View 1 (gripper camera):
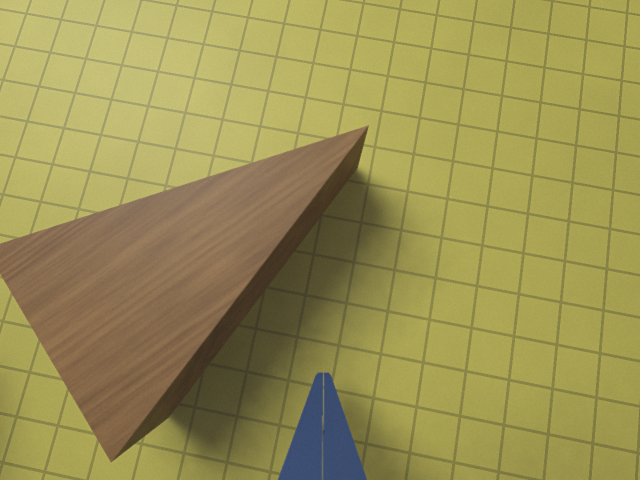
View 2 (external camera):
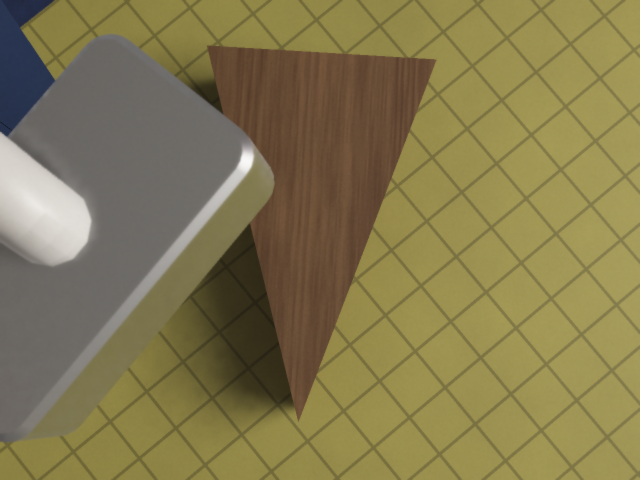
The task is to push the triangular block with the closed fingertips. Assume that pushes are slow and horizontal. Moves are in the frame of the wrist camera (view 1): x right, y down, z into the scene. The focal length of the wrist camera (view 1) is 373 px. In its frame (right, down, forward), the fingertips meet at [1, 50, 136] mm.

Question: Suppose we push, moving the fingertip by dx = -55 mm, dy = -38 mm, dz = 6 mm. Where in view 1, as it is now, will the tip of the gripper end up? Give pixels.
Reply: [179, 270]

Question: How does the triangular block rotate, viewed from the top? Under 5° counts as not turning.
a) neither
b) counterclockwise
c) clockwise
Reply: a
